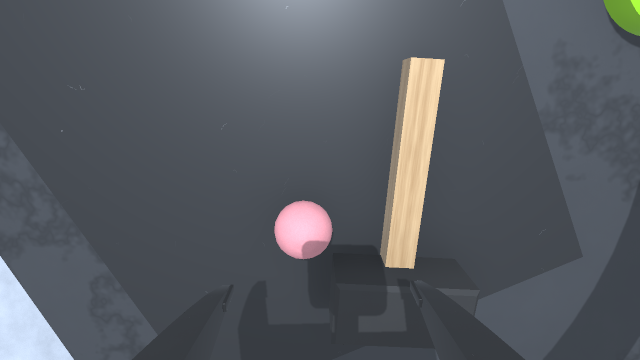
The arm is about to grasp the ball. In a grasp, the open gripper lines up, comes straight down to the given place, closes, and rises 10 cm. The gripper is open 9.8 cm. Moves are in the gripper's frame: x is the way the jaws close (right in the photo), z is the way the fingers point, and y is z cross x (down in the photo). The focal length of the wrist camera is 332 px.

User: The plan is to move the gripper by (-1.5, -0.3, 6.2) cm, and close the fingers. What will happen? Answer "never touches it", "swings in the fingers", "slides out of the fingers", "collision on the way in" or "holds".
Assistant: holds

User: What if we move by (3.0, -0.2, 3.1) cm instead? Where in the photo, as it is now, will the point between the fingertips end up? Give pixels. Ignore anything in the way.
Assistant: (367, 254)

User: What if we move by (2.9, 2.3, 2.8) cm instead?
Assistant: (366, 290)

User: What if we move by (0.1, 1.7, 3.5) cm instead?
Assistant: (323, 278)

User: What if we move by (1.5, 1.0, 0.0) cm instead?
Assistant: (349, 301)
